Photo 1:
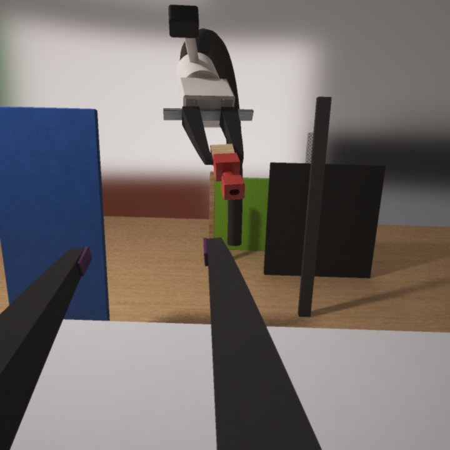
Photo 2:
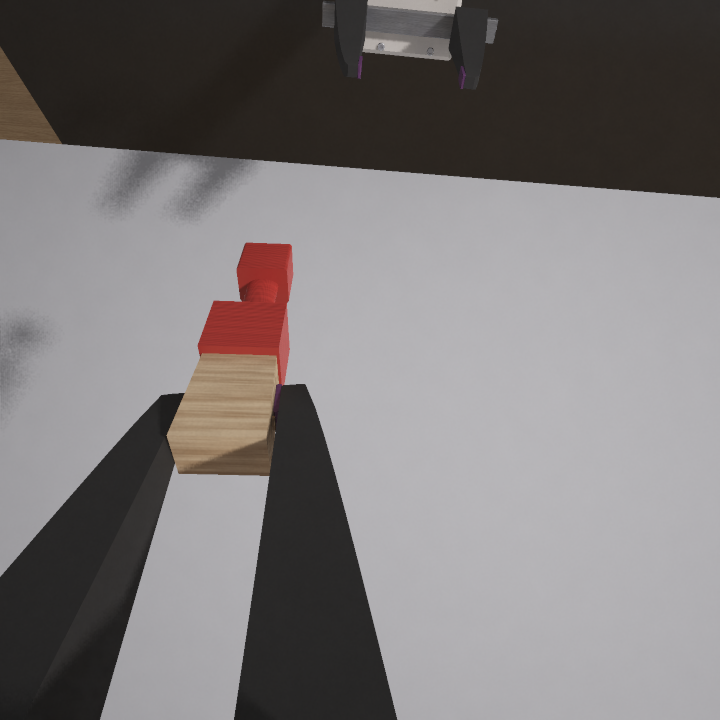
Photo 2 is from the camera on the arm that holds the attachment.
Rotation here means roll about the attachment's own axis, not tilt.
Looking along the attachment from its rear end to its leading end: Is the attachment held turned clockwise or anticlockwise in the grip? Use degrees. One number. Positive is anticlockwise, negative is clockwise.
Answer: -4
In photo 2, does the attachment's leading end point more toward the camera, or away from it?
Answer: Away
